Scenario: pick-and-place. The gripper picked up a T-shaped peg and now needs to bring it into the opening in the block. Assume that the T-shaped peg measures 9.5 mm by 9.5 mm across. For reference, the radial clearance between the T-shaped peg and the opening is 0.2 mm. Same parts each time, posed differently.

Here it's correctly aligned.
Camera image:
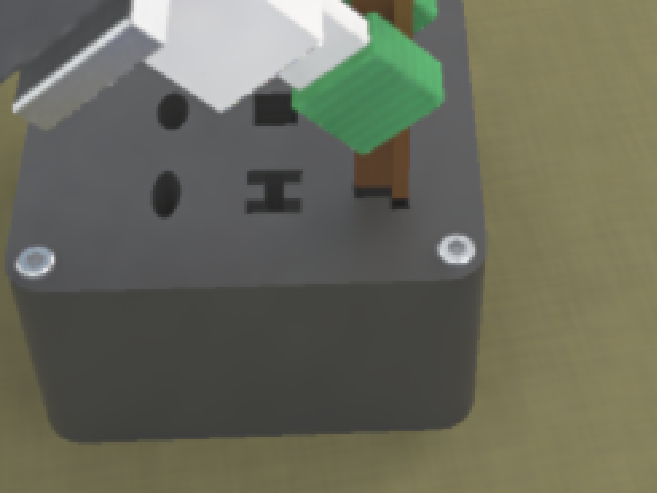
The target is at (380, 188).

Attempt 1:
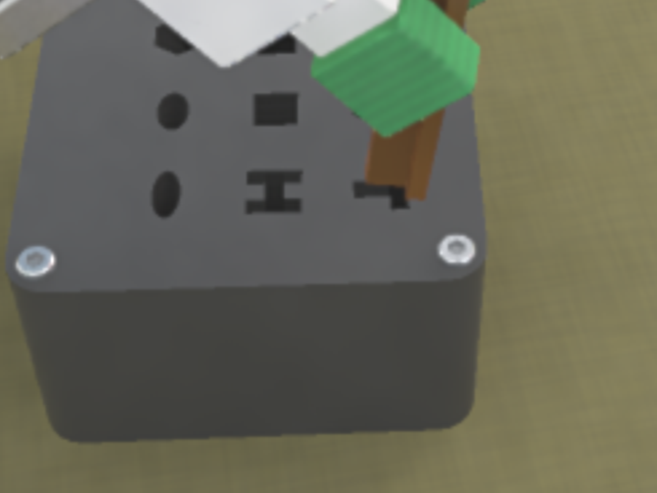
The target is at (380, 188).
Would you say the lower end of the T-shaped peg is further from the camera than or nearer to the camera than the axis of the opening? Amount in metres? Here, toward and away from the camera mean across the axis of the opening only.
0.0159 m nearer
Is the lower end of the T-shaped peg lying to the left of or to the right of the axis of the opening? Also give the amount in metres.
0.0022 m right
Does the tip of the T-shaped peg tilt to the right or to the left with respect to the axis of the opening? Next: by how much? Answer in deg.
7° left
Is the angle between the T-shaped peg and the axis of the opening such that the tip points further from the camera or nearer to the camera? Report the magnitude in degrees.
4° nearer
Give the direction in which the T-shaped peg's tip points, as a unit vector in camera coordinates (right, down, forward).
[-0.17, 0.73, 0.66]
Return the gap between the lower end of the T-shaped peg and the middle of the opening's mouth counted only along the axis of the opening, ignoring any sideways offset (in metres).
0.0212

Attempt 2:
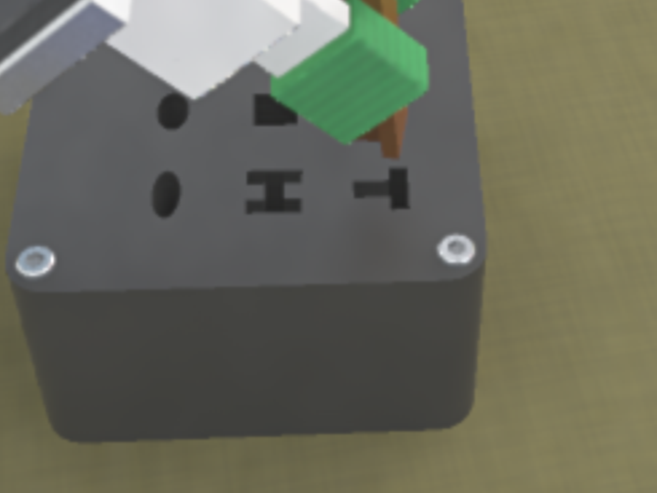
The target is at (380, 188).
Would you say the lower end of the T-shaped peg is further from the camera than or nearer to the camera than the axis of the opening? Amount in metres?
0.0030 m further
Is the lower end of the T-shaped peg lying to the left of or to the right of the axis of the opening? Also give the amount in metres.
0.0008 m left
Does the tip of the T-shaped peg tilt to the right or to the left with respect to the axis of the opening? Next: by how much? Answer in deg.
4° right
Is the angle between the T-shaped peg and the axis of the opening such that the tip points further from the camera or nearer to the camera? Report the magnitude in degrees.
11° further
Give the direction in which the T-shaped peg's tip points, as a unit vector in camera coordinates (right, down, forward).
[0.02, 0.53, 0.85]
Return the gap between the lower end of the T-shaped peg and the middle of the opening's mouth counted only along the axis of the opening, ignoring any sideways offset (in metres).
0.0111

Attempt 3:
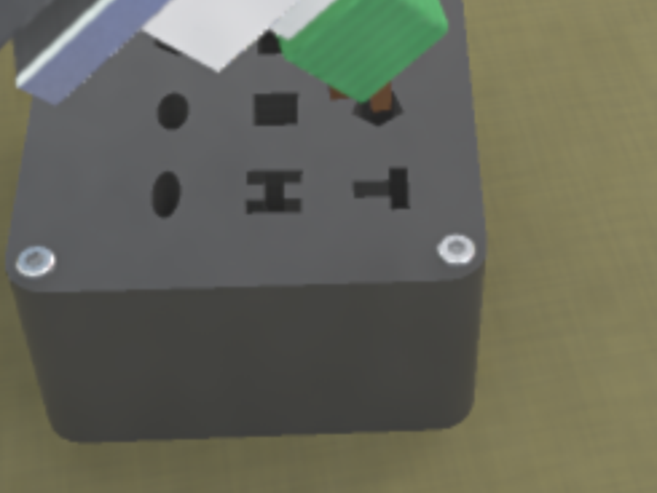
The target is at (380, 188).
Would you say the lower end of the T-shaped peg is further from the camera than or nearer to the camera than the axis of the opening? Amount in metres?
0.0014 m nearer
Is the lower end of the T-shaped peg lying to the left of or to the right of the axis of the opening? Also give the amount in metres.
0.0039 m left
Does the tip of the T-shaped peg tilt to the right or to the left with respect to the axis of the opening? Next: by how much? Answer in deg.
1° left
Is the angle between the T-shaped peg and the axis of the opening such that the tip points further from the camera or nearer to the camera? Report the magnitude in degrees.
15° further
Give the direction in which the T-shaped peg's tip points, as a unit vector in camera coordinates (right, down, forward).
[-0.07, 0.49, 0.87]
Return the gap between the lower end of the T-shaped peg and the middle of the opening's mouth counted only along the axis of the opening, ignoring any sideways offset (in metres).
0.0271
